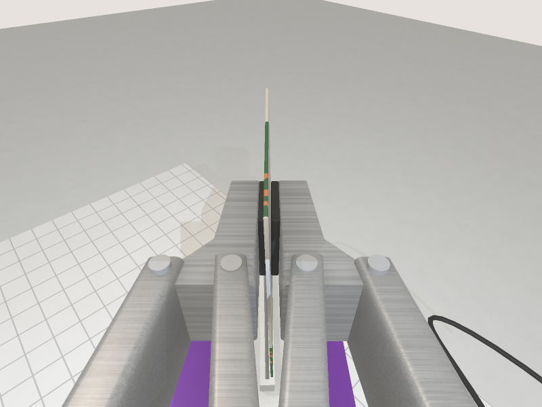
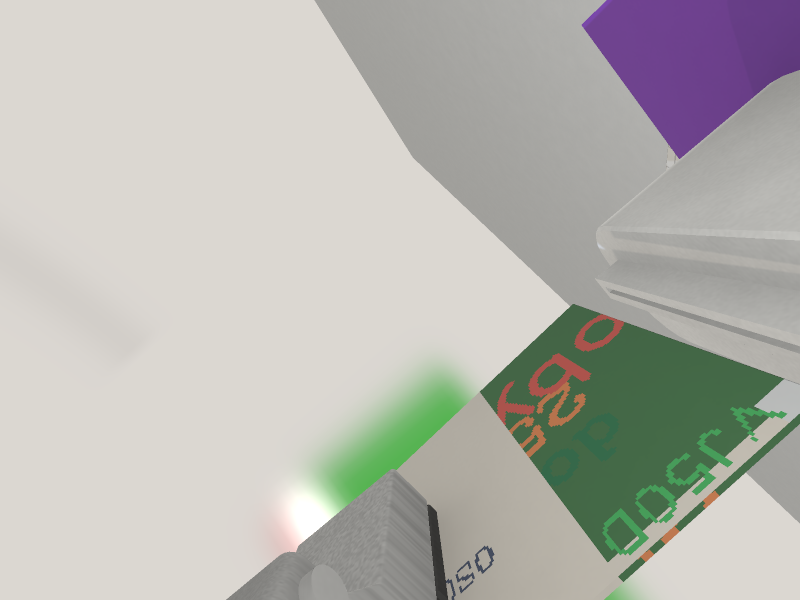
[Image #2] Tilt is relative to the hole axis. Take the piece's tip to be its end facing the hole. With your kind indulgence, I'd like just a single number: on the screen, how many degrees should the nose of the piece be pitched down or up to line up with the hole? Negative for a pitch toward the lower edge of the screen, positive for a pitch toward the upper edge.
-4°

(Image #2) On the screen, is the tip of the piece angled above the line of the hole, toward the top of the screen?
Yes

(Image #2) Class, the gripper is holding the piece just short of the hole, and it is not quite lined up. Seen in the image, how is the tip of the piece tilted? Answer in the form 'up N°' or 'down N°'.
up 4°

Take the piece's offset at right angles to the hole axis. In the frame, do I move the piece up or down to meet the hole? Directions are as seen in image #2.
down

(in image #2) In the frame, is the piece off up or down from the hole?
up

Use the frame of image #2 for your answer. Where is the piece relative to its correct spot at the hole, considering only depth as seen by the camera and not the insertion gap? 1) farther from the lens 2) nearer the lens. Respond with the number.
2

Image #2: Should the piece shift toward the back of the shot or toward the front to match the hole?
Toward the back
